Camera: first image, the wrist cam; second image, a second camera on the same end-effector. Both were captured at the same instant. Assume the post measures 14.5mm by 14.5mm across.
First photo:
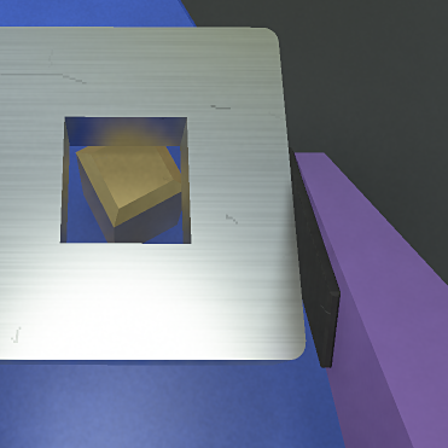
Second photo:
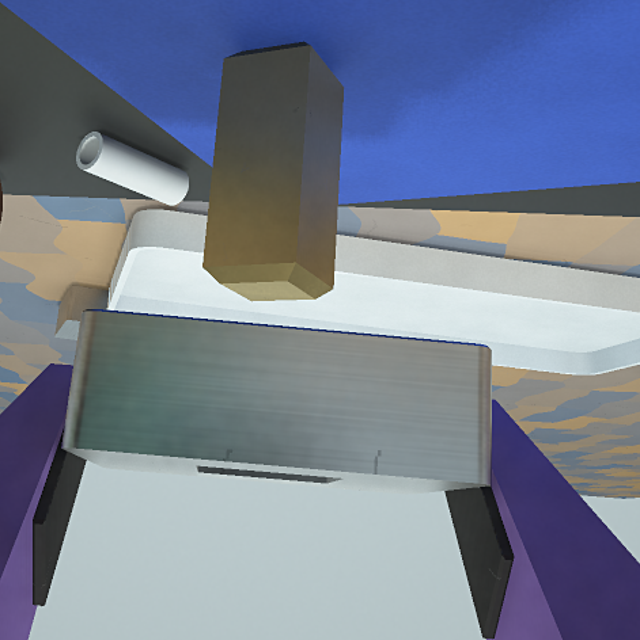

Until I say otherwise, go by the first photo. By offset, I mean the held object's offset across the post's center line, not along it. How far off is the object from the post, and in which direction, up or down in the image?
8 mm down
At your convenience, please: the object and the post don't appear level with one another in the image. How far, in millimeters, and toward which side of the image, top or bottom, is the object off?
Toward the bottom, 8 mm
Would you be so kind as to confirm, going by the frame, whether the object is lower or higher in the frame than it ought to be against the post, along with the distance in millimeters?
Lower, 8 mm
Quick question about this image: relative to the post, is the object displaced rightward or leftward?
It's displaced leftward.
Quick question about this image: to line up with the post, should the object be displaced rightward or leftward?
It should be displaced rightward.
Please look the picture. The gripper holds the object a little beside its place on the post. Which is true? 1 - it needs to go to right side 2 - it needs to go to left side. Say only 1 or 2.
1
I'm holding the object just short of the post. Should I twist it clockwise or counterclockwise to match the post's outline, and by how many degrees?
Counterclockwise, 28 degrees.
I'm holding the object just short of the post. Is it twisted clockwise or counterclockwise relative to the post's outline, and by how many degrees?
Clockwise, 28 degrees.
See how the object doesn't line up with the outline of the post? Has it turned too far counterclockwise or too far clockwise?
clockwise
